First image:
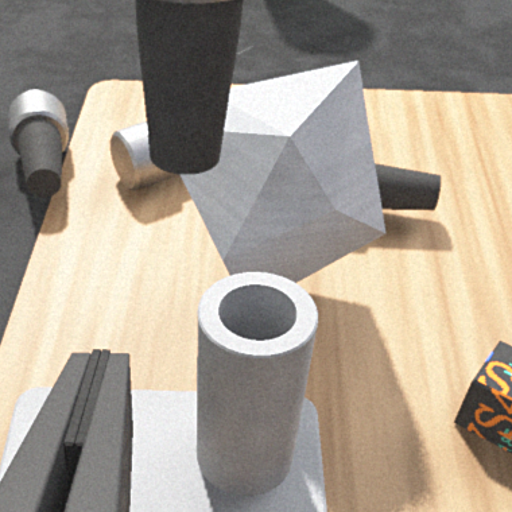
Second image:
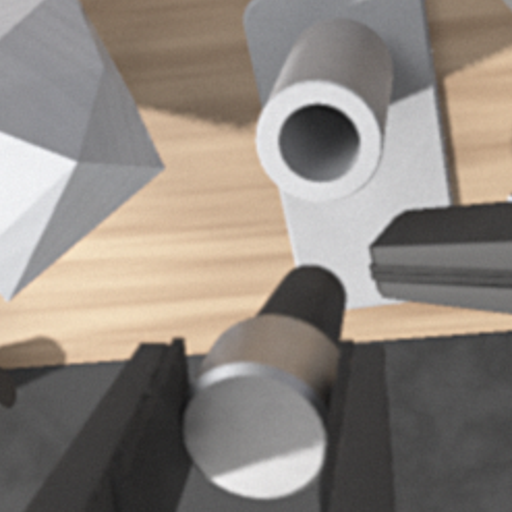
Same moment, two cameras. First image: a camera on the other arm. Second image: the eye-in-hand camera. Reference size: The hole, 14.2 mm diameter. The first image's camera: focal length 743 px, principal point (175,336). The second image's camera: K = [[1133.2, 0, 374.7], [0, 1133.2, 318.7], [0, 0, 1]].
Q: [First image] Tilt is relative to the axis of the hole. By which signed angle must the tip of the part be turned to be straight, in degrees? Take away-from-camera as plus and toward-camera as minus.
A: +4.2°
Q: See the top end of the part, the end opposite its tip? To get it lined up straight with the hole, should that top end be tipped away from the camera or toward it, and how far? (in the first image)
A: Toward the camera, 4.2 degrees.
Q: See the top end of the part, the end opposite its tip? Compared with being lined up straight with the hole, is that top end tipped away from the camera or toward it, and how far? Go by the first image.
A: Away from the camera, 4.2 degrees.
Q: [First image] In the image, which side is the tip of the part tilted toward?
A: Left
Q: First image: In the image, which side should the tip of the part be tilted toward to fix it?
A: Right
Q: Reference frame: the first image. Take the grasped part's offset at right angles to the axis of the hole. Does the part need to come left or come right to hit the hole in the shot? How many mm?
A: Right, 13 mm
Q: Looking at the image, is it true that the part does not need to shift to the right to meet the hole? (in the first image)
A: No
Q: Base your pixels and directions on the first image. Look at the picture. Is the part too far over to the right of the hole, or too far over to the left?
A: left
